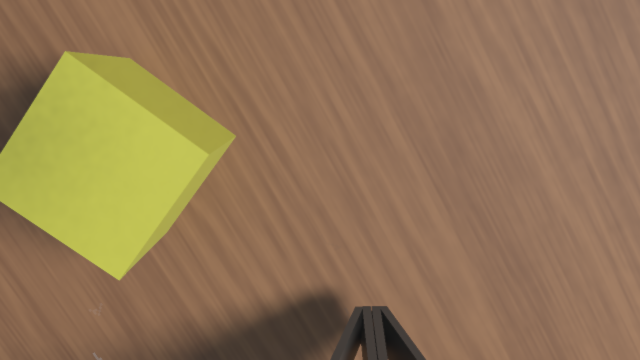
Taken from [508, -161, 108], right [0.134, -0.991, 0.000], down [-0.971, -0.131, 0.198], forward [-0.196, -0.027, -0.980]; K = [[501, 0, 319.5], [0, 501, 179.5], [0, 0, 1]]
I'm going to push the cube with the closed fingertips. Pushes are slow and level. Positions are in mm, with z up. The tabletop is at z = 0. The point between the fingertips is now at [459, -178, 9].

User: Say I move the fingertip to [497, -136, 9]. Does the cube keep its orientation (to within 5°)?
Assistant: No
